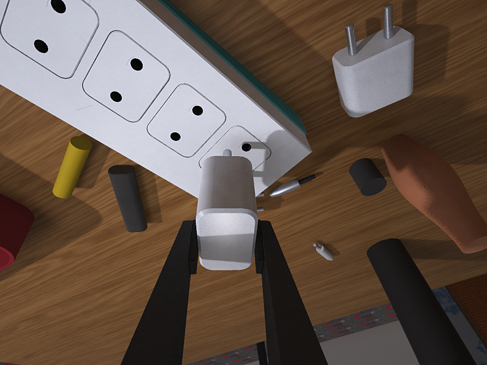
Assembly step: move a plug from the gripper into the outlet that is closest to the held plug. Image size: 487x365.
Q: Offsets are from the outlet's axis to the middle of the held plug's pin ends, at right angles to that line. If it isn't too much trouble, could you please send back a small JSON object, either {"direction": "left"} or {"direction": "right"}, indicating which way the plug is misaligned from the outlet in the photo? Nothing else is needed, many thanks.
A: {"direction": "left"}
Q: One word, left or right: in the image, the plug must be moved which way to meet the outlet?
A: right
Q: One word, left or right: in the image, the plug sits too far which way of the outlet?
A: left
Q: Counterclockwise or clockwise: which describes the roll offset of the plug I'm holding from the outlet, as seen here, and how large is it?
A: Counterclockwise, 40°.
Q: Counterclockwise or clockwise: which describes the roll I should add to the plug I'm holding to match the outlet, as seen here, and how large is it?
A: Clockwise, 40°.
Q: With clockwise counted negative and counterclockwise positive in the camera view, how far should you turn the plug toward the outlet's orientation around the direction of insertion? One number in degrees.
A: -40°
